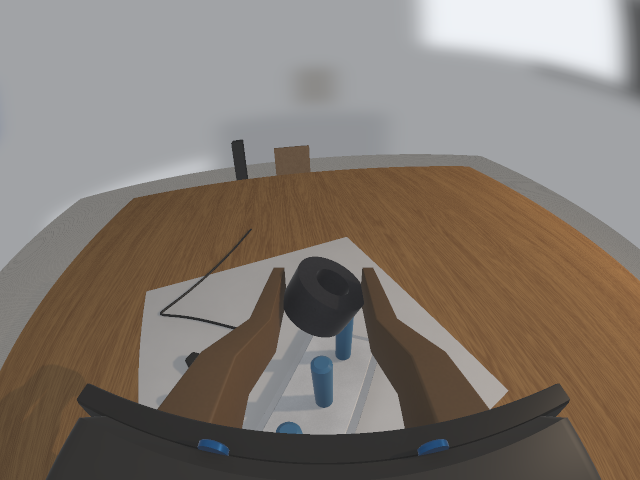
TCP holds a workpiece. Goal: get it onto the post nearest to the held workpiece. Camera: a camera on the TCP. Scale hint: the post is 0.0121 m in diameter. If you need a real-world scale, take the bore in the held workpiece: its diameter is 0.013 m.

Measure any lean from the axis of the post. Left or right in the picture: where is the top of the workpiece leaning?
Right
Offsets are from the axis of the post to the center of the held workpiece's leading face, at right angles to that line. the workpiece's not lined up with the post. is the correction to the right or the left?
to the right
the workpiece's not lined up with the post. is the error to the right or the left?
to the left
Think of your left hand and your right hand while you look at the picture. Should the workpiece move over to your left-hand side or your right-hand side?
It should move over to the right-hand side.
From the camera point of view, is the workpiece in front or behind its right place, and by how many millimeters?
In front, 5.6 mm
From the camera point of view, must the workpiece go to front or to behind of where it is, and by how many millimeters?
To behind, 5.6 mm
